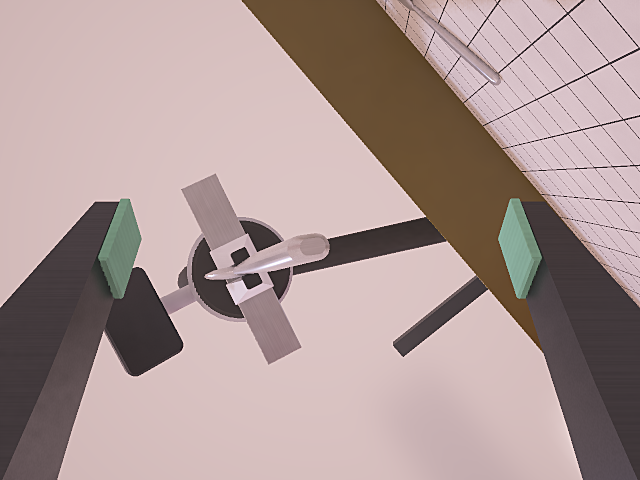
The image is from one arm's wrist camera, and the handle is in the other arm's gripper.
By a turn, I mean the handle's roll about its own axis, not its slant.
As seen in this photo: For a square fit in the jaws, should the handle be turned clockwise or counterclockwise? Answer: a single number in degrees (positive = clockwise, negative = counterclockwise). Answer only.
-17
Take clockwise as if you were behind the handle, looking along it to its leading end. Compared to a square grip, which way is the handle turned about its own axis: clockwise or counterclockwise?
counterclockwise
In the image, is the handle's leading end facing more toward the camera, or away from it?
toward
